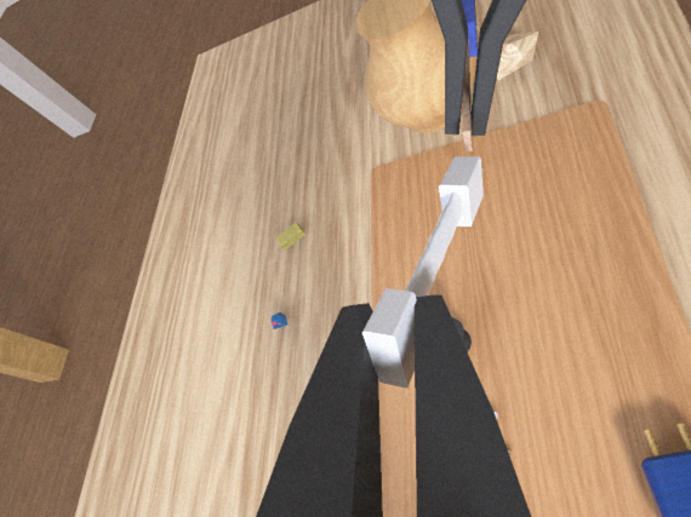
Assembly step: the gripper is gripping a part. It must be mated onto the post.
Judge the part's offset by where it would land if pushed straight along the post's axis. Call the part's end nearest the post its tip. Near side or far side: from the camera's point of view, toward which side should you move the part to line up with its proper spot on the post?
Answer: Near side
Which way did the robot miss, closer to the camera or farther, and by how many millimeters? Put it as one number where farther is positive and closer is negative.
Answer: +4.0 mm
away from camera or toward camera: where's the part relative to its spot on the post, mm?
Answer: away from camera, 4.0 mm
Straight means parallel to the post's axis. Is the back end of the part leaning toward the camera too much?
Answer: Yes
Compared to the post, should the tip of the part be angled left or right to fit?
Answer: Left.
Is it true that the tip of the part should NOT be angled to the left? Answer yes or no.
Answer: no
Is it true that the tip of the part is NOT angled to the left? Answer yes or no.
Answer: yes
